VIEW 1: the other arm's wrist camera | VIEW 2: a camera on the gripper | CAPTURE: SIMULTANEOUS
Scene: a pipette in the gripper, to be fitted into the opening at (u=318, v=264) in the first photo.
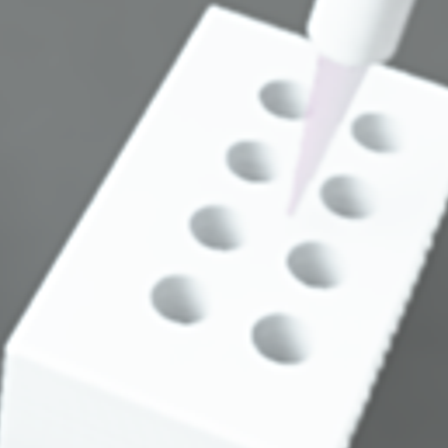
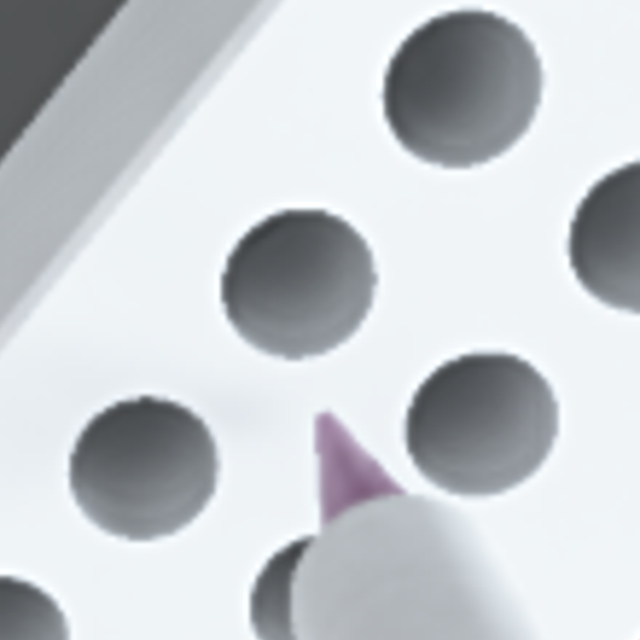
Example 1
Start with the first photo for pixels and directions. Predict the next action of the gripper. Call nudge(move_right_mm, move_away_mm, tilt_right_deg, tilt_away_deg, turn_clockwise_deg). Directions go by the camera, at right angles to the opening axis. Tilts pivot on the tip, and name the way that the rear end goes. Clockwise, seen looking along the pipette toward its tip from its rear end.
nudge(4.6, -4.9, -2, -1, 0)
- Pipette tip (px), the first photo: (290, 214)
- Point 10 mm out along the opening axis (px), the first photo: (337, 204)
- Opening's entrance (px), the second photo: (298, 284)
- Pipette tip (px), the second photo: (325, 422)
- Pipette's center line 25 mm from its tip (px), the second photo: (394, 585)
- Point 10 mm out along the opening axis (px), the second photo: (331, 334)
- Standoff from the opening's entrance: 2 mm
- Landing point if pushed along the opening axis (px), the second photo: (320, 414)
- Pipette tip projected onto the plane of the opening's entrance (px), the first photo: (287, 223)
